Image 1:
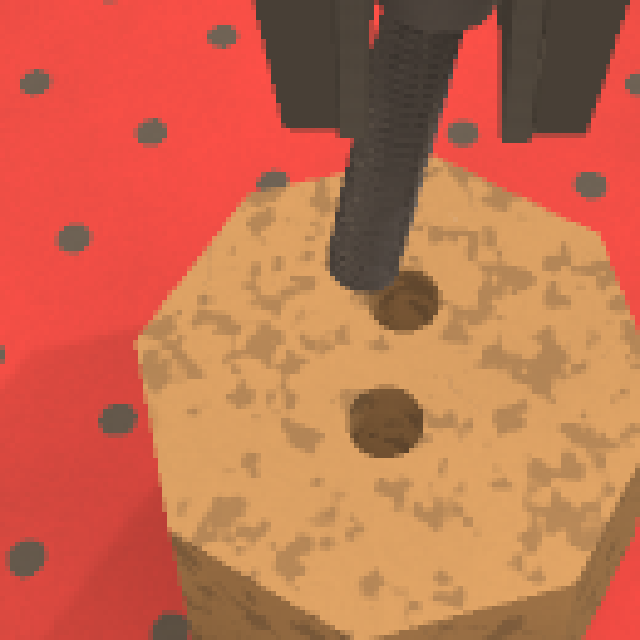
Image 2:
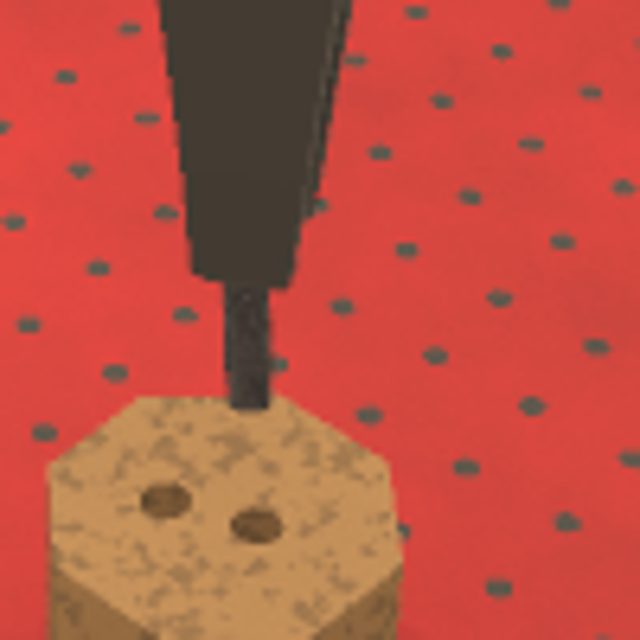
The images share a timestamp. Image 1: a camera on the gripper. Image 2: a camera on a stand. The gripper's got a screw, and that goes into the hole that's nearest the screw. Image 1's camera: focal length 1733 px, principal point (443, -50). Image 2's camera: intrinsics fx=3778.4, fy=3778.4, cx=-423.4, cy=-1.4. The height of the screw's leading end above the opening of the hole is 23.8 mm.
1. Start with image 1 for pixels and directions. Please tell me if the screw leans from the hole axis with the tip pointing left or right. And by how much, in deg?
left, 9.1°
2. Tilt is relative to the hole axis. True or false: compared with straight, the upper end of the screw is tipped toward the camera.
False
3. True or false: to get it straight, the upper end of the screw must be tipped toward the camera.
True
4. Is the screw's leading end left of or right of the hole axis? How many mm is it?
left, 1.9 mm
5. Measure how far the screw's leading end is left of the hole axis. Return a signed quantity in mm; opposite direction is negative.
1.9
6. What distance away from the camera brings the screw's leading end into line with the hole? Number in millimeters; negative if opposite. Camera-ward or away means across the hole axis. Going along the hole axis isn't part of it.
-1.4
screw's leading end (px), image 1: (362, 264)
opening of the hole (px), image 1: (385, 421)
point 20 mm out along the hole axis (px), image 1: (386, 304)
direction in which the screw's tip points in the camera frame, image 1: [-0.18, 0.73, 0.66]
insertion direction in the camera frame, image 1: [-0.03, 0.67, 0.74]
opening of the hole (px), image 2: (257, 525)
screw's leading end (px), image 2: (250, 401)
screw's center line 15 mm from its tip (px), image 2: (246, 301)
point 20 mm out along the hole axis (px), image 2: (262, 414)
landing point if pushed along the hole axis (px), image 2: (243, 534)
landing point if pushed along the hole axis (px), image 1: (363, 407)
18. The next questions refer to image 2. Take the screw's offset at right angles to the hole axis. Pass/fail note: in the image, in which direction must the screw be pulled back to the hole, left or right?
Right
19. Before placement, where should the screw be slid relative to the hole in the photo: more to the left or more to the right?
It should be slid more to the right.
